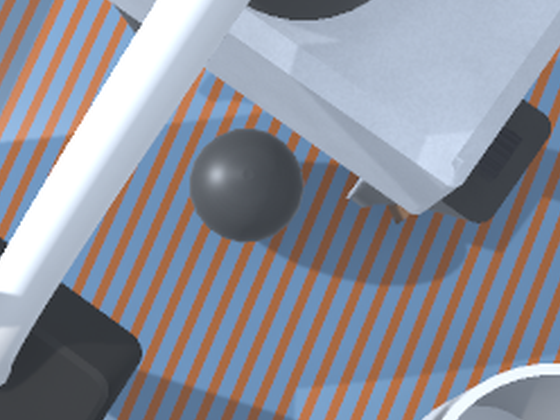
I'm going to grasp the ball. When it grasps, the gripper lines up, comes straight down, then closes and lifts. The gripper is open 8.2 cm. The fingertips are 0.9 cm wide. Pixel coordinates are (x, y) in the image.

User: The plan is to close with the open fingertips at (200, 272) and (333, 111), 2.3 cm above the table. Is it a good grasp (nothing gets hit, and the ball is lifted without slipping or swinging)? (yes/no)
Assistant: yes
